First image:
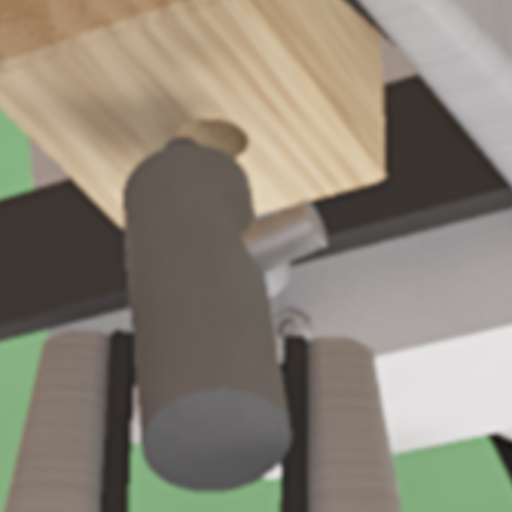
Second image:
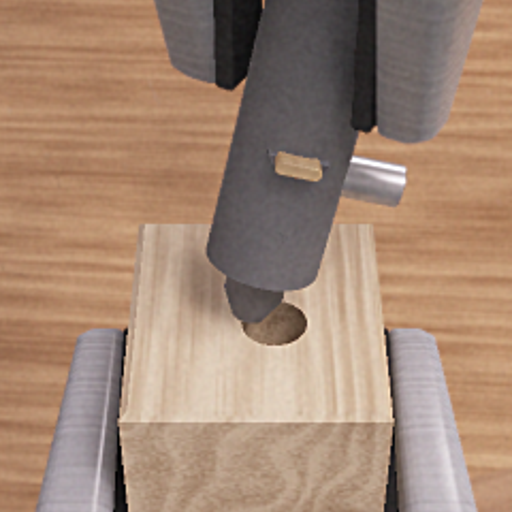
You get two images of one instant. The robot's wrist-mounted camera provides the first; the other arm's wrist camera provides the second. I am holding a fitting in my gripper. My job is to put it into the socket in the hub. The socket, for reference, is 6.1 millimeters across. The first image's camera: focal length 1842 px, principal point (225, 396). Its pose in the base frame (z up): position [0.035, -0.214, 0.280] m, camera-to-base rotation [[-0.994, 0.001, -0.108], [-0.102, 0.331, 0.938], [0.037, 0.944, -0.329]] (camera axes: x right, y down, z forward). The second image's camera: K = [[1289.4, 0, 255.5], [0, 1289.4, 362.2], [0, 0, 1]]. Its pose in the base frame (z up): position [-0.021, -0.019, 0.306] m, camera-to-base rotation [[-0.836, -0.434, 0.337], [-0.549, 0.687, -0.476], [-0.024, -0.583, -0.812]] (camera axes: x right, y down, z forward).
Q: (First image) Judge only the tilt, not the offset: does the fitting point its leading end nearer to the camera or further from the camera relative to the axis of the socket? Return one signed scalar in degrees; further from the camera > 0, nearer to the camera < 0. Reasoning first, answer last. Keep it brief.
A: If it were straight, the fitting would be seen about 54° from end-on
It's seen about 38° from end-on
Its rear end leans 54 - 38 = 16° nearer to the camera, so its leading end points further from the camera
Final answer: 16
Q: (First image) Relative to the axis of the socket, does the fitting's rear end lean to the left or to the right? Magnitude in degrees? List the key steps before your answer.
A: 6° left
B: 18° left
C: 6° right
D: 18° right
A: Leading end at (181, 151)
30 mm back along its center line: (212, 412)
If it were straight, that would be at (169, 481)
The difference has a component of 40.3 px to the right
At about 13.8 px/mm, that's 40.3 / 13.8 = 2.9 mm
Its rear end leans asin(2.9 / 30) = 6° that way, so its leading end points to the left
Final answer: C
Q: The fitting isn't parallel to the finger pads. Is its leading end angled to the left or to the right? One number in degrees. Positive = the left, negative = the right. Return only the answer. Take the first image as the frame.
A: 6
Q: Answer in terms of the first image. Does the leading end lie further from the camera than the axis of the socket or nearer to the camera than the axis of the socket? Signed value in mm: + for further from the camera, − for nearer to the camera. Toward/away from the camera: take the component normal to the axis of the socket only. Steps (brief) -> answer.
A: The first image: leading end at (181, 151), socket at (211, 141)
The second image: leading end at (247, 314), socket at (274, 323)
Let g be the gap along the axis, d the offset away from the first image's camera, and s the offset to the right in the first image
s ≈ -2.4 mm
In the first image it looks 0.9 mm out along the axis: 0.81 g + 0.59 d + 0.01 s = 0.9
In the second image it looks 0.8 mm out along the axis: 0.73 g - 0.6 d - 0.32 s = 0.8
Solving: g = 0.6 mm, d = 0.7 mm
Final answer: 0.7
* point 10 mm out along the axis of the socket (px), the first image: (209, 243)
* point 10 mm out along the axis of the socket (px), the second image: (275, 239)
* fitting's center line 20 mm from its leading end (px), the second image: (300, 117)
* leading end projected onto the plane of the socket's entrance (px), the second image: (247, 319)
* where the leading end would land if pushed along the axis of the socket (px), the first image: (182, 145)
